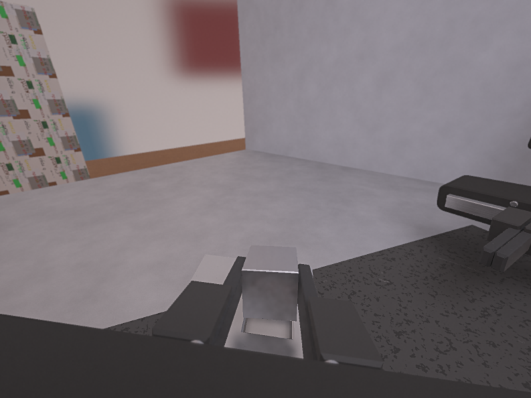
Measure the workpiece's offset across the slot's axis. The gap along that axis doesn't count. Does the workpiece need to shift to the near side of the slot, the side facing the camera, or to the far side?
far
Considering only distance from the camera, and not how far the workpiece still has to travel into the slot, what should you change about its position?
Move it farther from the camera
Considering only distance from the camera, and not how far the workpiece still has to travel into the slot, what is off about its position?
It is too close to the camera
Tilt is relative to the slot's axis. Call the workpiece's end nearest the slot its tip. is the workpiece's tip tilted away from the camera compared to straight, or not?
no
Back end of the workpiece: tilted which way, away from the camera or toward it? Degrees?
Away from the camera, 8°
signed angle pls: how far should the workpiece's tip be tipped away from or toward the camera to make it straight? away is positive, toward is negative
+8°
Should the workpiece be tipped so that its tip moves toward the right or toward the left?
Its tip should move toward the left.
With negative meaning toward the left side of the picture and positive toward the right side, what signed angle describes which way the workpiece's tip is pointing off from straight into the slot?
+5°
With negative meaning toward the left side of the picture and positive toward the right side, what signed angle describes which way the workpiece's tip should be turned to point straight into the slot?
-5°
